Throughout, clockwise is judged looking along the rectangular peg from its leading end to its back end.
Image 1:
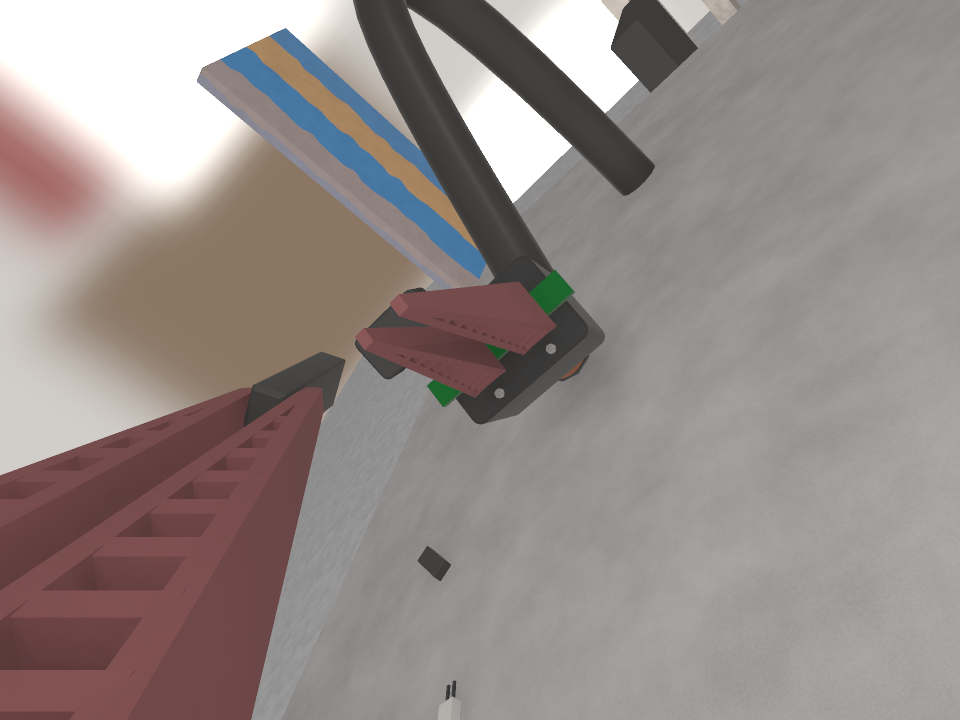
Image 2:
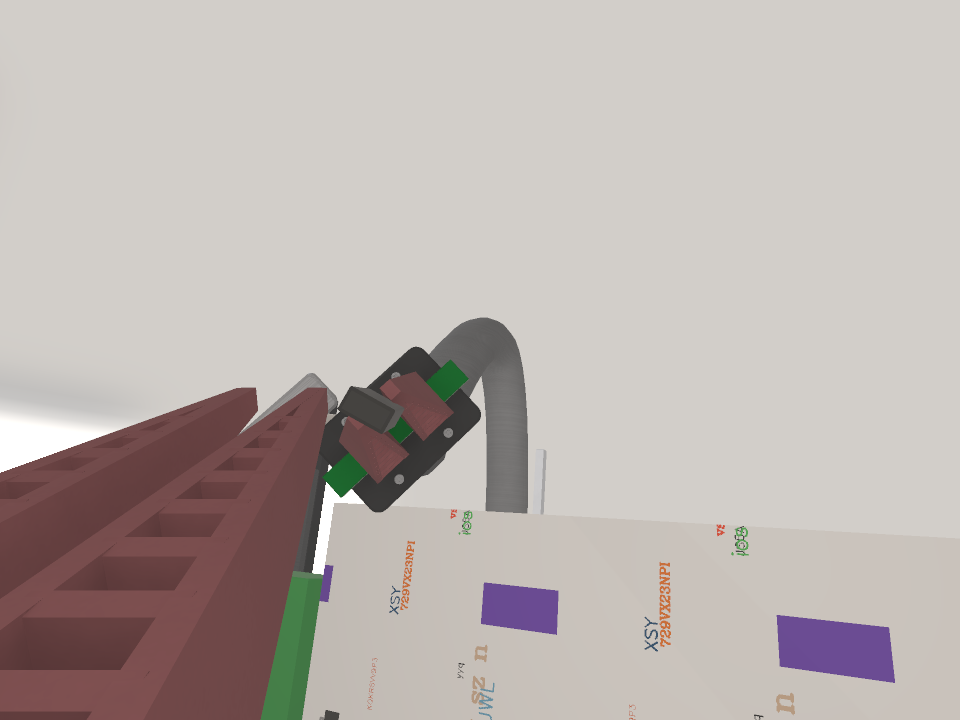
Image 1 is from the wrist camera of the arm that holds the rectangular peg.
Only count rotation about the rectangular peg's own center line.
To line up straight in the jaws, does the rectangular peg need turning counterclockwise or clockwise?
Clockwise
